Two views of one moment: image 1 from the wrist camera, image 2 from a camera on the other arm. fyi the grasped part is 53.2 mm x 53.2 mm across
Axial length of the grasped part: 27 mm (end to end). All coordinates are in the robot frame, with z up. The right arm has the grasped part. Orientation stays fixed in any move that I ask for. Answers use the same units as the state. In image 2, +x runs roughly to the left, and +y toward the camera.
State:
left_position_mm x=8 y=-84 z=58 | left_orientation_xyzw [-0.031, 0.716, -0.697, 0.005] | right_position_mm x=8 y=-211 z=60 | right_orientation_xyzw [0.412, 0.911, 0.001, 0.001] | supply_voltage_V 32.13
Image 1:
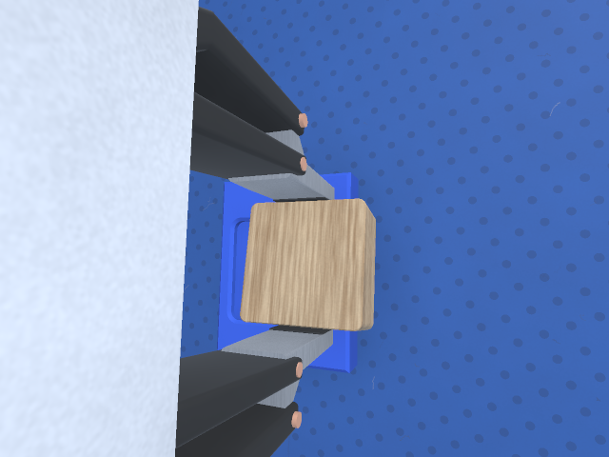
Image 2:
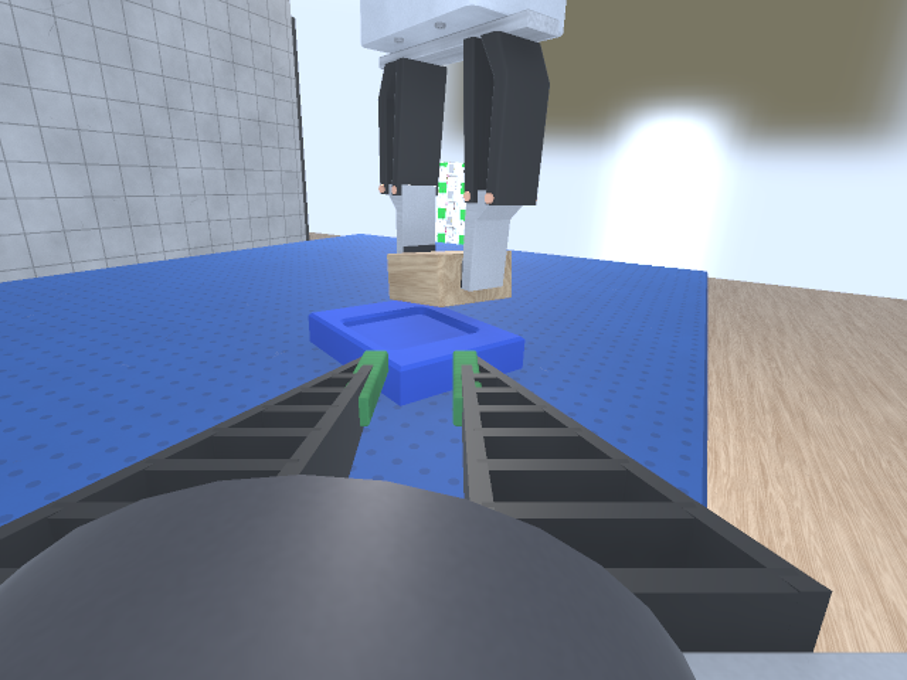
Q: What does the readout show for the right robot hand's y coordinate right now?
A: -211
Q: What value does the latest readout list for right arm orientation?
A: [0.412, 0.911, 0.001, 0.001]
